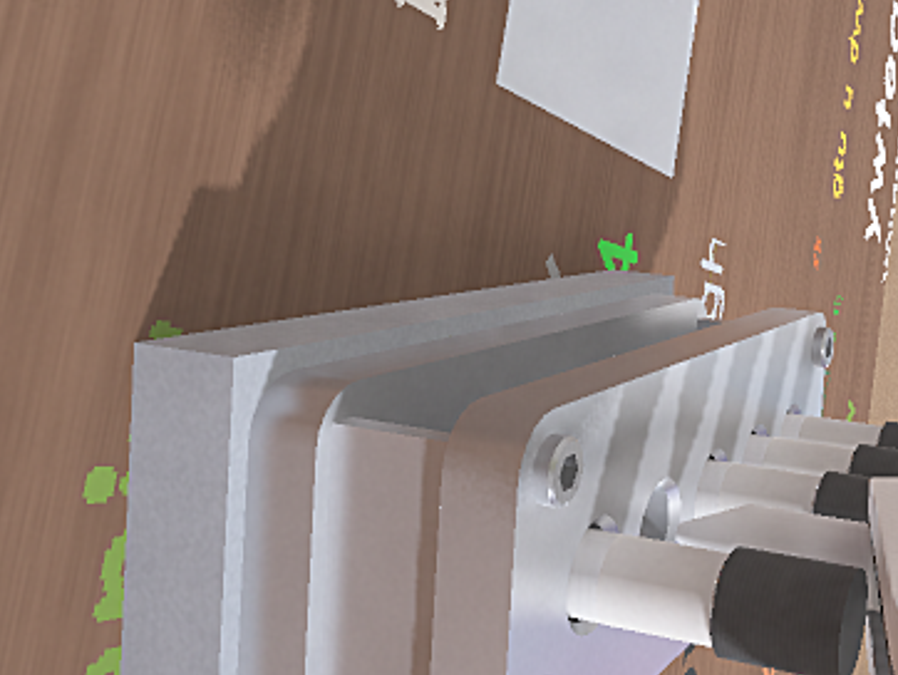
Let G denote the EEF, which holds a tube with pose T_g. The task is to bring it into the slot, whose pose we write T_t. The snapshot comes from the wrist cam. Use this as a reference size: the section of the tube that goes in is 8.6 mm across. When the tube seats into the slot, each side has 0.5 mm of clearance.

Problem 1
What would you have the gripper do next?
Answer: It's lined up and straight, so guide it straight in.
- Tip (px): (679, 532)
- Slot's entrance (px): (660, 530)
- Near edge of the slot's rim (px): (644, 527)
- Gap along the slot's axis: 2.2 mm
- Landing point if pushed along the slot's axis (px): (661, 528)
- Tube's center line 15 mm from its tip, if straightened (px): (808, 554)
